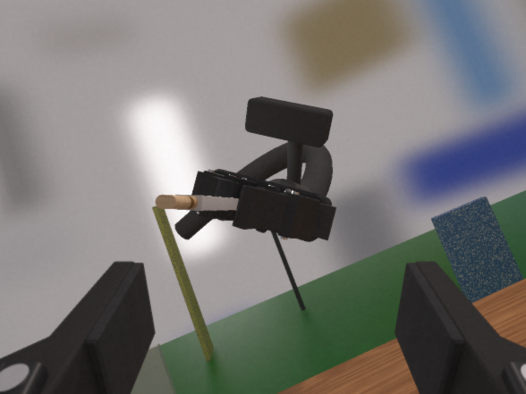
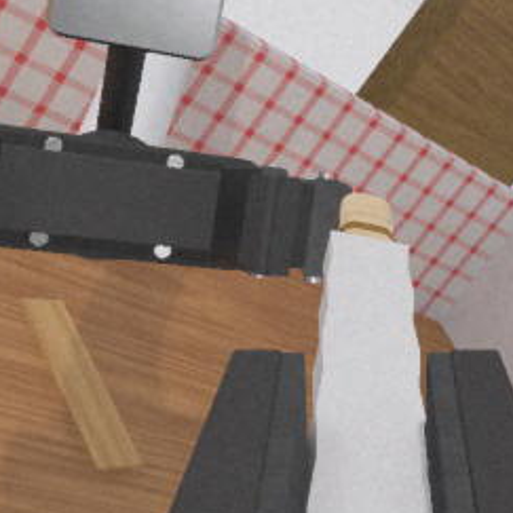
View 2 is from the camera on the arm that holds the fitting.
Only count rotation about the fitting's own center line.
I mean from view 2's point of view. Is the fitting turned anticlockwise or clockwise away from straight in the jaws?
Clockwise
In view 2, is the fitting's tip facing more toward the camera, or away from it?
Away
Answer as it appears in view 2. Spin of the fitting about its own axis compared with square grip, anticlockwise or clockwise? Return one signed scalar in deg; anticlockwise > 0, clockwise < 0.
-13
